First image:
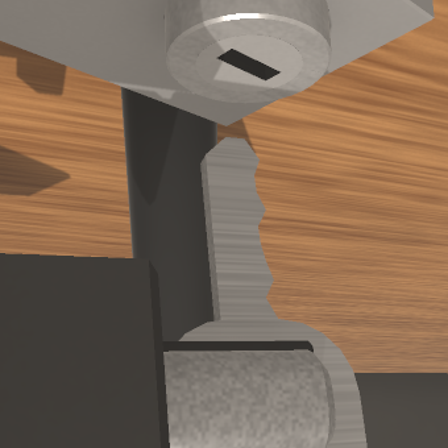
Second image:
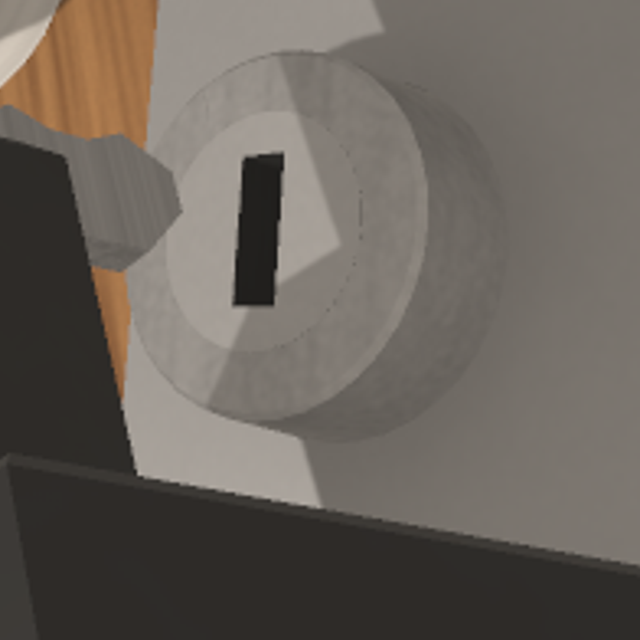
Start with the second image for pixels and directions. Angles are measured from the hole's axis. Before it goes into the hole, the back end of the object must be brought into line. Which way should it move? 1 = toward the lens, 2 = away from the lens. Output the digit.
1
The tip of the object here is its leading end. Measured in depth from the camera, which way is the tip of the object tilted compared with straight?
Toward the camera
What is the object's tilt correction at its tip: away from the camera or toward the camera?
The tip needs 5.4° away from the camera.
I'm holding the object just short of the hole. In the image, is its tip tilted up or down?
Up
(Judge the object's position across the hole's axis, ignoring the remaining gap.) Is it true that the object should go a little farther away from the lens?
Yes
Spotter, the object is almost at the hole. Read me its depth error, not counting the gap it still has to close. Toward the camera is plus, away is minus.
+3.2 mm
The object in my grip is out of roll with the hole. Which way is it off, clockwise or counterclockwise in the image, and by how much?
Counterclockwise, by 24.2°.
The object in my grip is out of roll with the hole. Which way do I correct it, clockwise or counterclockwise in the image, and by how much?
Clockwise, by 24.2°.
